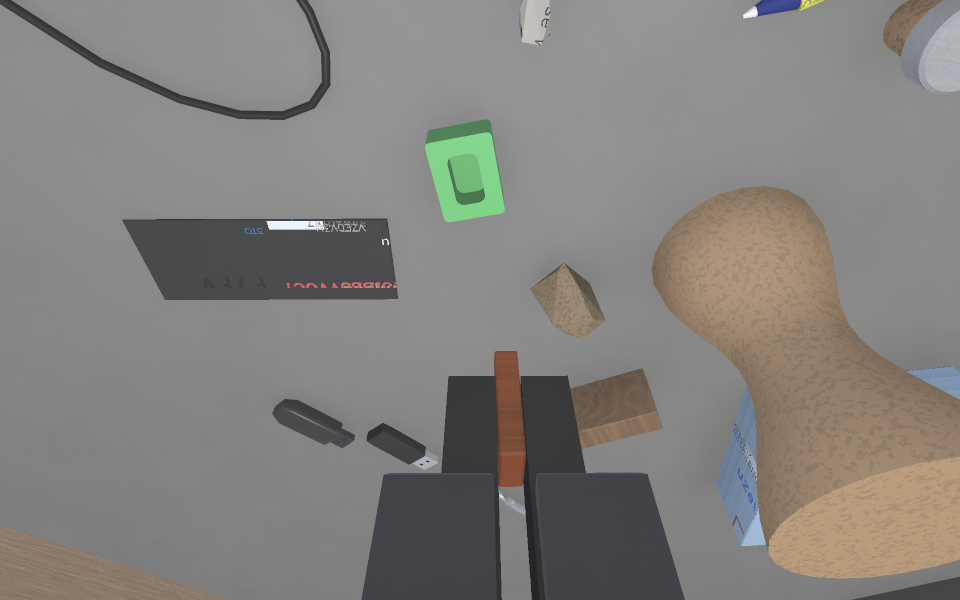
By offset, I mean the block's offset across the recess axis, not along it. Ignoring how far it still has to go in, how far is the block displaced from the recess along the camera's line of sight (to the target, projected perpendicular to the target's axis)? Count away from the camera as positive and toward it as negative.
+22 mm

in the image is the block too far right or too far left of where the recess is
too far right

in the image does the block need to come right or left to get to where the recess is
left

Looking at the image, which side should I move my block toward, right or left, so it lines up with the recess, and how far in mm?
Left, 11 mm

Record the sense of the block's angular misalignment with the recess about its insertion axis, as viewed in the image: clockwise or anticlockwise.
clockwise

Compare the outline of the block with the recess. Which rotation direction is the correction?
Counterclockwise

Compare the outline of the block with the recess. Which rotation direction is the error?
Clockwise
